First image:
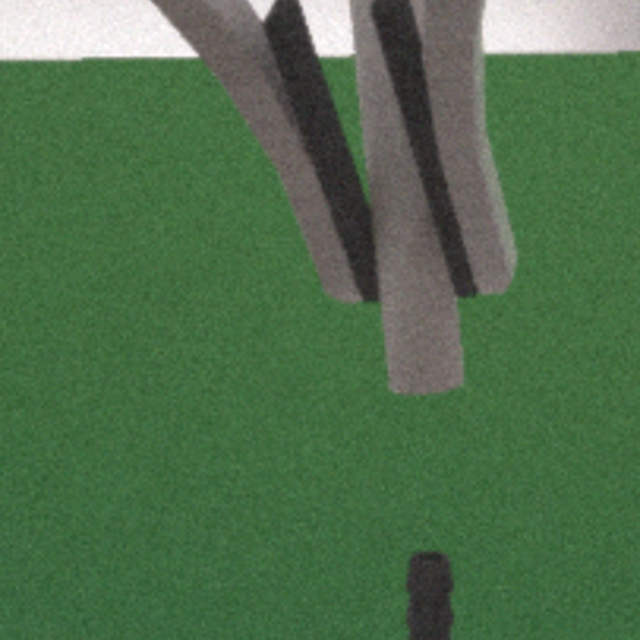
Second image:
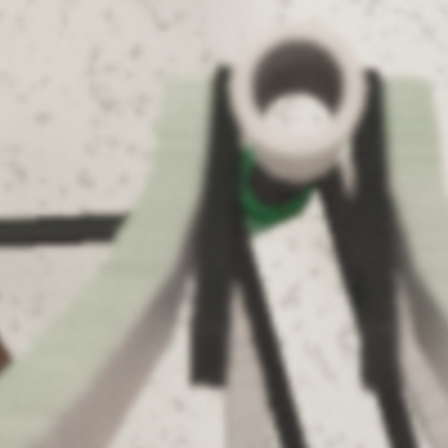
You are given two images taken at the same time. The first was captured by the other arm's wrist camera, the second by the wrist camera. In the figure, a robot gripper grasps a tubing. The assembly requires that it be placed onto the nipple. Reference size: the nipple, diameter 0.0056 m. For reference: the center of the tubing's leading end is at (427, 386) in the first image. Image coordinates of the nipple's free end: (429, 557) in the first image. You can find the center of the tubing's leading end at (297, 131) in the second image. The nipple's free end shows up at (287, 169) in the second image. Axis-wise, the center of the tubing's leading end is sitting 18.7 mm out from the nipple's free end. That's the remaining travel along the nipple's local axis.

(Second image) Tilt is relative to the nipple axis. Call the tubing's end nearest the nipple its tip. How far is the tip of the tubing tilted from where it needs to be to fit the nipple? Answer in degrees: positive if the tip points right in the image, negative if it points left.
+5.4°
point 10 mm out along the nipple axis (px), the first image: (429, 469)
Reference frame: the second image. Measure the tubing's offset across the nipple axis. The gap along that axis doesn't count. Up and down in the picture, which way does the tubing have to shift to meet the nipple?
Down
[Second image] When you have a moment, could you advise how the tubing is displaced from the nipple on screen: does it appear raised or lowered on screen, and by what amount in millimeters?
Raised, 1.9 mm
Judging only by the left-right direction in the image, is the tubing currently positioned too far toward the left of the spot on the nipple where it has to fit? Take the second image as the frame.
Yes
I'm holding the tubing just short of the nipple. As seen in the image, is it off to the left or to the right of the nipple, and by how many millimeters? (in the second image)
To the left, 0.8 mm
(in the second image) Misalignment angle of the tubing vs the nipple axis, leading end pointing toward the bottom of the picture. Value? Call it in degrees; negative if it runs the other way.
-1.5
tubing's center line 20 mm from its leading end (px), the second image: (297, 114)
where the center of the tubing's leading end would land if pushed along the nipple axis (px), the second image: (278, 149)
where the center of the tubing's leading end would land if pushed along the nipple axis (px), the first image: (427, 551)
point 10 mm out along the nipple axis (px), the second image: (297, 161)
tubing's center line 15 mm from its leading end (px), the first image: (413, 248)
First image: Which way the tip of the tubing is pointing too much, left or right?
It points too much to the right.
